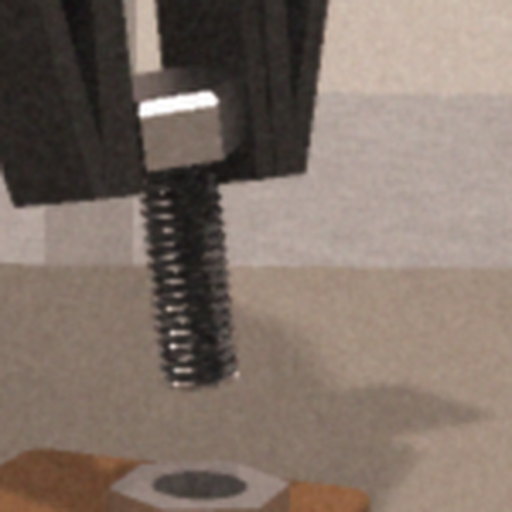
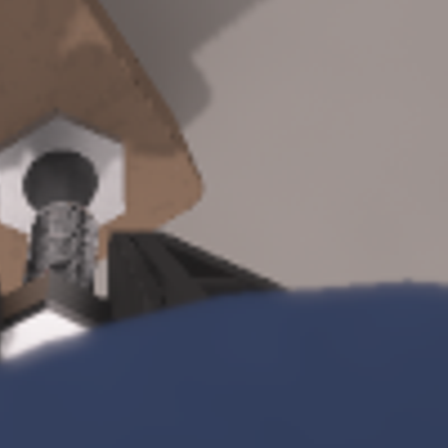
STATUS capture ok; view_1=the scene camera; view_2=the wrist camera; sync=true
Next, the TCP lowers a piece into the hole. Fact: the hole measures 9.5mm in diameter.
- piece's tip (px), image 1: (200, 377)
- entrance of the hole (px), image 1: (199, 485)
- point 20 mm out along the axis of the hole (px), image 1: (204, 286)
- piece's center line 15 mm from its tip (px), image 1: (183, 228)
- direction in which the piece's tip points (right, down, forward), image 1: [0.13, 0.88, 0.45]
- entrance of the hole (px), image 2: (60, 184)
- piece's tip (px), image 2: (65, 229)
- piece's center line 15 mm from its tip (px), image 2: (57, 293)
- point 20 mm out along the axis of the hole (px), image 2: (78, 263)
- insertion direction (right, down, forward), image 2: [0.00, -0.47, 0.88]
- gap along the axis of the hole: 11.2 mm
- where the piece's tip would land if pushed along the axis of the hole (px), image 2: (55, 187)
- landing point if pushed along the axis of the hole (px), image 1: (197, 487)

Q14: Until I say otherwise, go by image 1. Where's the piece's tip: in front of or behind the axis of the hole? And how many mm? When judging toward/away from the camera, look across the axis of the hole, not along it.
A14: 0.7 mm in front

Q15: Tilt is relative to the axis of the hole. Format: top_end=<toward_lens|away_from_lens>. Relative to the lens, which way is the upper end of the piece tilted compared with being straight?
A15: top_end=toward_lens

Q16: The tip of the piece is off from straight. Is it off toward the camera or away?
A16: away

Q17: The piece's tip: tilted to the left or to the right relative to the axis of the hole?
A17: right

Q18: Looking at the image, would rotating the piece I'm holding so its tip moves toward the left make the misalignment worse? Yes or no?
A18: No

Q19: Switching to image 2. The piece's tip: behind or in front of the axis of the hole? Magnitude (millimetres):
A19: 0.3 mm behind
